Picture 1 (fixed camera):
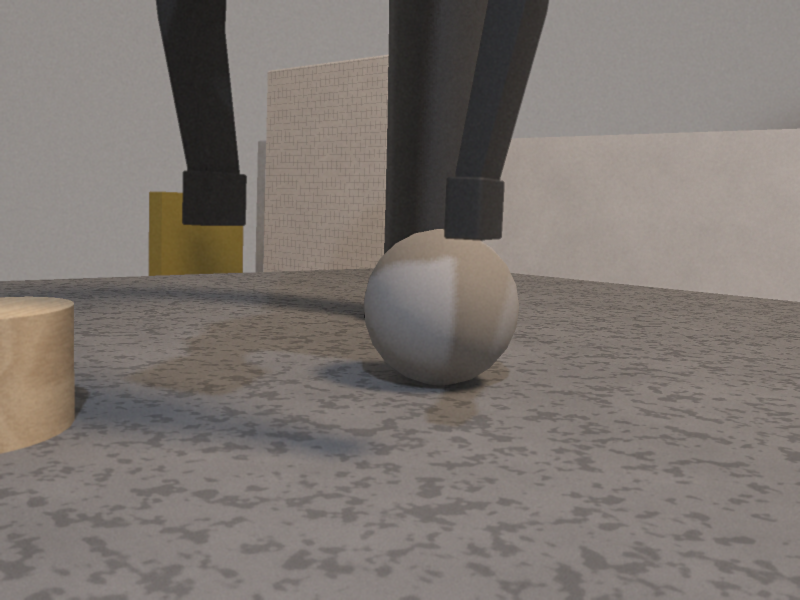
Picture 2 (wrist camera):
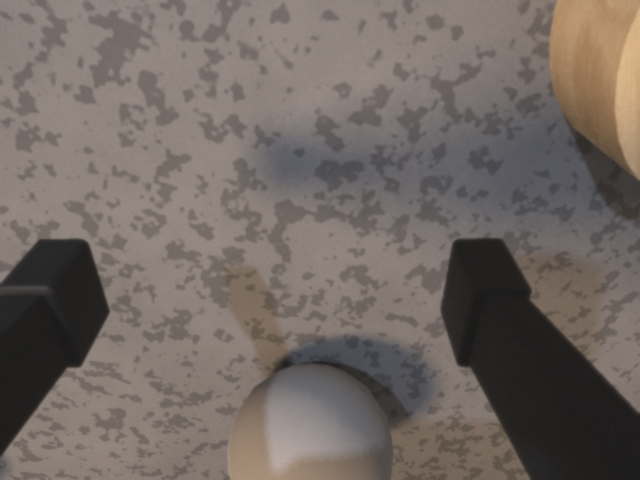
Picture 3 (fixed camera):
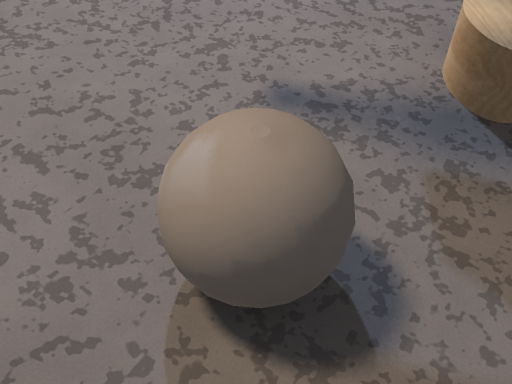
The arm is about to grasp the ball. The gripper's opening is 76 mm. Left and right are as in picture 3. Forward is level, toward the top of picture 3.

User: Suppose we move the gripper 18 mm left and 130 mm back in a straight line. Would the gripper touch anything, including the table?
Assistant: No
